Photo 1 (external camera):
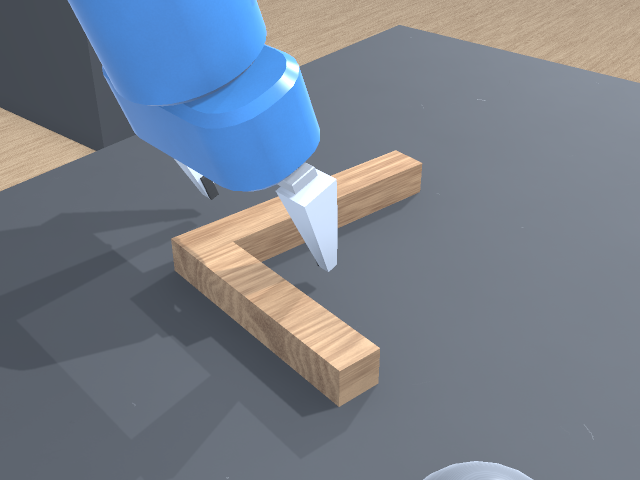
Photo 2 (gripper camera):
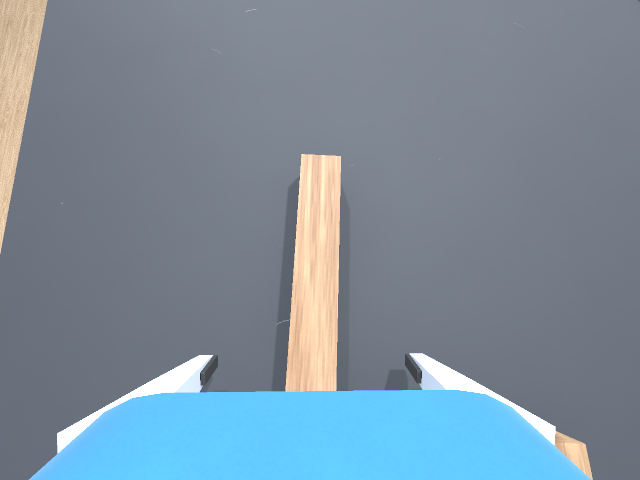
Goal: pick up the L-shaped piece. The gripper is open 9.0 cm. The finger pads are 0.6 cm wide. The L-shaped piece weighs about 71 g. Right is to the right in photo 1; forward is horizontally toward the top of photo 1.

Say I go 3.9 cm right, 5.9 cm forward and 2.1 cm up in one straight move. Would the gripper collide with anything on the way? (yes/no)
no
